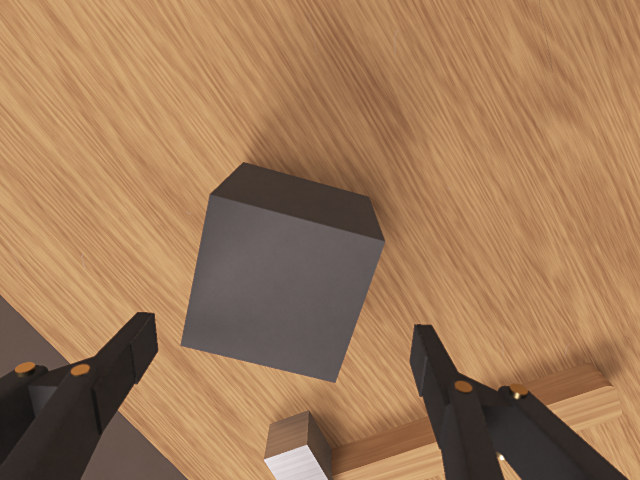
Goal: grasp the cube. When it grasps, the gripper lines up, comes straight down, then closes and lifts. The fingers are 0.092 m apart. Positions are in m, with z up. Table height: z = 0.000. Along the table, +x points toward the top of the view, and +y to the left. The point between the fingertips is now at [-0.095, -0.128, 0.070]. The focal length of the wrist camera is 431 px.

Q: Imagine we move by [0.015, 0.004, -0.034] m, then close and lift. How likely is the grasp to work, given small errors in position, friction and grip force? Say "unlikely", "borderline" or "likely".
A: likely

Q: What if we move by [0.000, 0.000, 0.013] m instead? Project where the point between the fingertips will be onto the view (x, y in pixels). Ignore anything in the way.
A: [280, 360]

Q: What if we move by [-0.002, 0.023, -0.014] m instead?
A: [230, 320]

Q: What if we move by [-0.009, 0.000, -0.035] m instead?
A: [291, 310]

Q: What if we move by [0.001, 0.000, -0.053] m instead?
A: [294, 273]
